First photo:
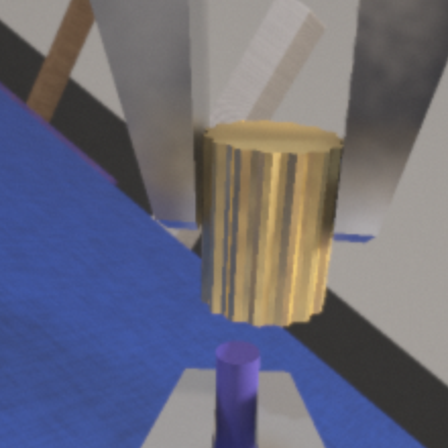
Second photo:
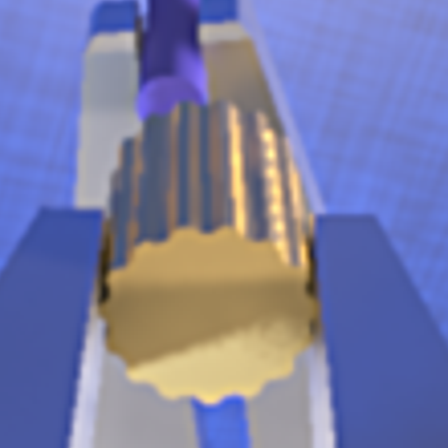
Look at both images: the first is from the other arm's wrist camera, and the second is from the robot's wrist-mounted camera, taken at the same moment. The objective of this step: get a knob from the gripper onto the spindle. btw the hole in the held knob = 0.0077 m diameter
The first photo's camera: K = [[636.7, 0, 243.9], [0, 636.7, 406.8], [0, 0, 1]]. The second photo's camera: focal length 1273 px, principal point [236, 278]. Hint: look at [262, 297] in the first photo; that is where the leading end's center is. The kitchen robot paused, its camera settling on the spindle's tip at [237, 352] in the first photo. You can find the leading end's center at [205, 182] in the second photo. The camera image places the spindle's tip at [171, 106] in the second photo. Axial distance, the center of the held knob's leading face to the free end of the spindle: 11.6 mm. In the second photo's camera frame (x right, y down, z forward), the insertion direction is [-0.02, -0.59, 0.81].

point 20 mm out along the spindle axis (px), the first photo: [241, 237]
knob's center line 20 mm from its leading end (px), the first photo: [272, 160]
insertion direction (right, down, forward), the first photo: [-0.03, 0.80, 0.60]
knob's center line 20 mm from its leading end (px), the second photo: [208, 297]
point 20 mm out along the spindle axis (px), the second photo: [165, 209]
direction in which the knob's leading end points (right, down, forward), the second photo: [-0.03, -0.56, 0.83]
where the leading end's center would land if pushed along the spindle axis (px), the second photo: [205, 125]
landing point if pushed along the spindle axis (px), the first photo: [258, 361]
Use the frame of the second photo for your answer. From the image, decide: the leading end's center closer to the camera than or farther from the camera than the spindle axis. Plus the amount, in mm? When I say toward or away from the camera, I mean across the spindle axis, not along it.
farther, 2 mm
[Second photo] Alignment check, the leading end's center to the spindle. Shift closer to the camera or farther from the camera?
closer
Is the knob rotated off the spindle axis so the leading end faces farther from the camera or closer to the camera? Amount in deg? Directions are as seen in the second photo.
farther, 2°
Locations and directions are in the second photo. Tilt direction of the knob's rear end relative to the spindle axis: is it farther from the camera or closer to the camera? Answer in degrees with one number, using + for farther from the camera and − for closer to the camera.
-2
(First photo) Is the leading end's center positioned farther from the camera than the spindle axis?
no
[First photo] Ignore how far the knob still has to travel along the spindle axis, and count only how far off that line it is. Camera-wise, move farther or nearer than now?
Farther
